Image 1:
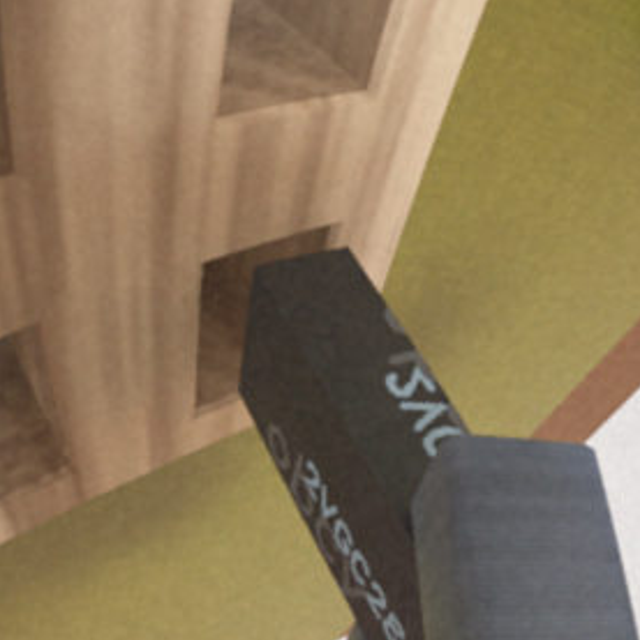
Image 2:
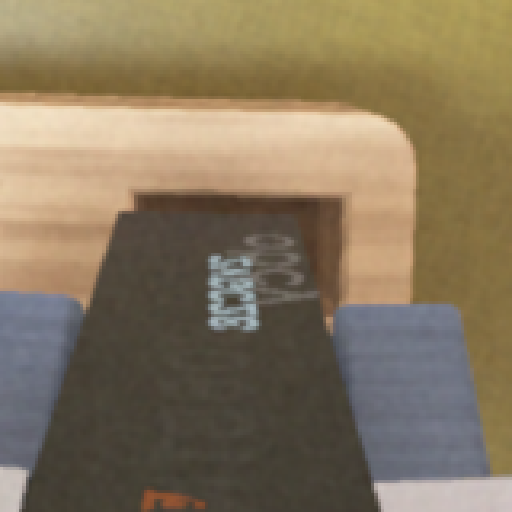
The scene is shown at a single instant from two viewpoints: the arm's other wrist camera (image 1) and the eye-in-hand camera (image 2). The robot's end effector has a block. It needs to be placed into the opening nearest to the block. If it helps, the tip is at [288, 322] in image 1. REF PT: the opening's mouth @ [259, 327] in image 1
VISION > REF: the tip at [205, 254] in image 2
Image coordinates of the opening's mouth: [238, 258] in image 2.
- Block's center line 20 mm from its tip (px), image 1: [357, 444]
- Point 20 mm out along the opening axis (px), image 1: [338, 436]
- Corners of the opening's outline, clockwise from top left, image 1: [206, 266], [335, 227], [299, 372], [197, 414]
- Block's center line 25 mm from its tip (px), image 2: [204, 319]
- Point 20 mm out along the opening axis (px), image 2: [243, 289]
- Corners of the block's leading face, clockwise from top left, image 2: [119, 210], [295, 215], [291, 296], [118, 292]
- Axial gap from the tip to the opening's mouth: 4 mm
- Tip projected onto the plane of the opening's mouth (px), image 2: [205, 249]
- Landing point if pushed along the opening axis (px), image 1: [271, 301]

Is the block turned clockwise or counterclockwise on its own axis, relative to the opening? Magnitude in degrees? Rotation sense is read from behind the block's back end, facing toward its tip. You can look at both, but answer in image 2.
0°

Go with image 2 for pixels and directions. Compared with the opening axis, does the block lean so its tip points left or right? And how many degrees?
0°

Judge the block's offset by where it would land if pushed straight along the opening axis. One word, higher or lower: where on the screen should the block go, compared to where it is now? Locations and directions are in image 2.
lower

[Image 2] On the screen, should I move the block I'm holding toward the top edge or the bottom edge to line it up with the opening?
bottom

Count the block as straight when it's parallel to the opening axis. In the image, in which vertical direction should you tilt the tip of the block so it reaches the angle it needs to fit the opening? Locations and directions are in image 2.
Down

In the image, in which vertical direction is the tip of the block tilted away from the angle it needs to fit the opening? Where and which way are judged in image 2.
Up

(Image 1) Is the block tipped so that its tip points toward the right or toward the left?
Its tip points toward the right.

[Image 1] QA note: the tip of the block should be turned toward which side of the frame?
Left
